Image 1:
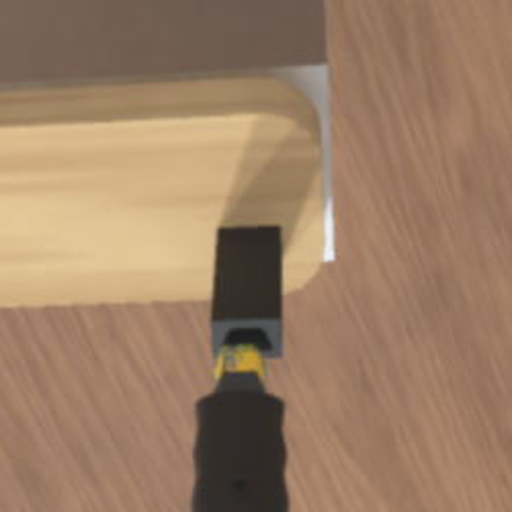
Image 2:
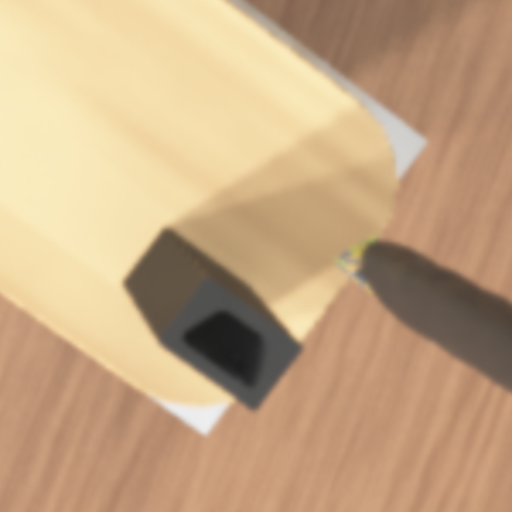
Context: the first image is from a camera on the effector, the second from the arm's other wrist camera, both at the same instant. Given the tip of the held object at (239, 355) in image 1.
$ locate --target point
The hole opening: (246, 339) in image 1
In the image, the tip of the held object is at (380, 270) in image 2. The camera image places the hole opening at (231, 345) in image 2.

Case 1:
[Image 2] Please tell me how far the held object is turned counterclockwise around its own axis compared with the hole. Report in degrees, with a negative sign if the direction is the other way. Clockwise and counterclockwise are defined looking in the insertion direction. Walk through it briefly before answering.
Across its leading end, its midline runs from (366, 288) to (394, 252)
Matched to the hole, that would run from (366, 289) to (394, 252)
So it's rolled about 2° clockwise
Final answer: -2
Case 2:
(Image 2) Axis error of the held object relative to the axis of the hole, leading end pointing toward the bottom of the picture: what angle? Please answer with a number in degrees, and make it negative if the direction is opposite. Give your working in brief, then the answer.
Leading end at (380, 270)
20 mm back along its center line: (460, 317)
If it were straight, that would be at (444, 325)
The difference has a component of 6.5 px toward the top of the picture
At about 15.36 px/mm, that's 6.5 / 15.36 = 0.4 mm
Its tail end leans asin(0.4 / 20) = 1° that way, so its leading end points toward the bottom of the picture
Final answer: 1
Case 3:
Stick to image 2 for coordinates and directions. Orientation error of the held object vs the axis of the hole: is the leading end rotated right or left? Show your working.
Leading end at (380, 270)
20 mm back along its center line: (460, 317)
If it were straight, that would be at (444, 325)
The difference has a component of 16.1 px right
At about 15.3 px/mm, that's 16.1 / 15.3 = 1.1 mm
Its tail end leans asin(1.1 / 20) = 3° that way, so its leading end points left
Final answer: left
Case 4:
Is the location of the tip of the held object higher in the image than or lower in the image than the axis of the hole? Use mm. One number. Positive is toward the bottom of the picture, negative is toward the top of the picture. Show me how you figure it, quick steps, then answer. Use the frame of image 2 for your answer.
Leading end at (380, 270), hole at (231, 345)
Gap along the axis ≈ 21.0 mm
Pushed straight in, it lands at (325, 224)
Its miss has a component of 115.6 px toward the top of the picture
Scale that way ≈ 12.58 px/mm
Offset = 115.6 / 12.58 = 9.2 mm
Final answer: -9.2
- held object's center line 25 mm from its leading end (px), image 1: (239, 476)
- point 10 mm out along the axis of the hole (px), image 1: (245, 382)
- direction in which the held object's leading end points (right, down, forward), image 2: [-0.34, -0.11, 0.93]
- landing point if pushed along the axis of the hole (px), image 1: (243, 266)
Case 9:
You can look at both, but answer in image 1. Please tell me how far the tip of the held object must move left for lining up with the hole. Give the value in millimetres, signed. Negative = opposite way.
-0.9
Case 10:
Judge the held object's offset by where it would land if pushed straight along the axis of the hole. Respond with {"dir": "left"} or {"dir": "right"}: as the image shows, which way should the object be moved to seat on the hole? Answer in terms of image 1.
{"dir": "right"}
